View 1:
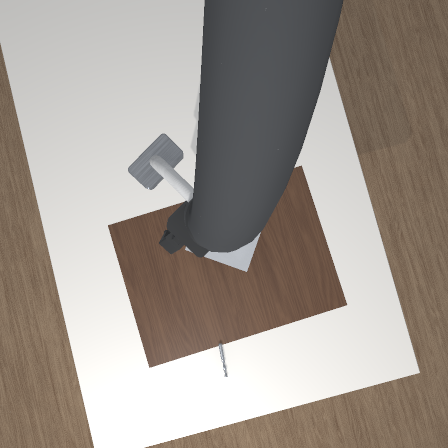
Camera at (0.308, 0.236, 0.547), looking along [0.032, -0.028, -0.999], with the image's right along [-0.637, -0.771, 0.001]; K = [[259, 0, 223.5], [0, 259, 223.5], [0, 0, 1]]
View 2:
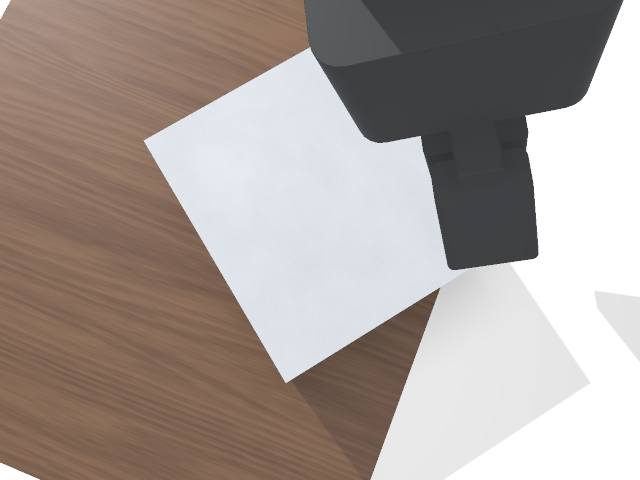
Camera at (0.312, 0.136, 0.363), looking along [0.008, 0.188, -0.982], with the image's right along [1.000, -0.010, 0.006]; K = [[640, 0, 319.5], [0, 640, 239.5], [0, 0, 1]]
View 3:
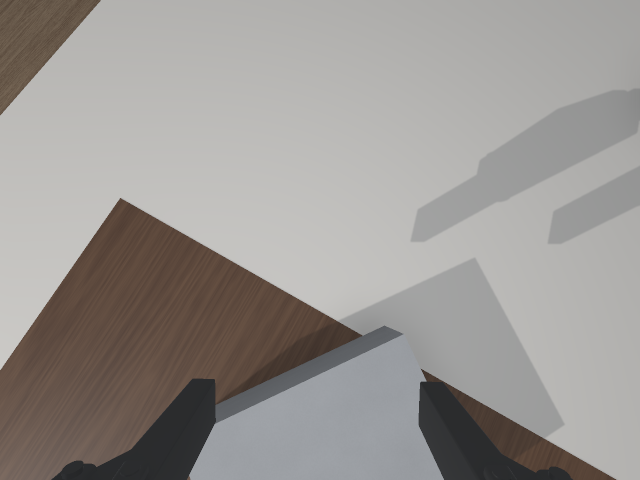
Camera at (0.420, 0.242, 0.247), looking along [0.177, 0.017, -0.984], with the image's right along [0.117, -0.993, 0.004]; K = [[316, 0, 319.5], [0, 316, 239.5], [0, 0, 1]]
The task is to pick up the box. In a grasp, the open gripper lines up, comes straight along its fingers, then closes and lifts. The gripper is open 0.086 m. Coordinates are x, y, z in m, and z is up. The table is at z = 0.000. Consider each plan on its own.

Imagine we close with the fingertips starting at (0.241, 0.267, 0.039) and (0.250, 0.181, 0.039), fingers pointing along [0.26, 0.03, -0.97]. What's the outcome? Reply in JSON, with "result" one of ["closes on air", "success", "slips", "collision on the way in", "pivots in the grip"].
{"result": "slips"}

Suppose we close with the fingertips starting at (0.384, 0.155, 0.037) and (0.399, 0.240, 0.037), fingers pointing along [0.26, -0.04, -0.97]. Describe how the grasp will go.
It slips out as the fingers close.
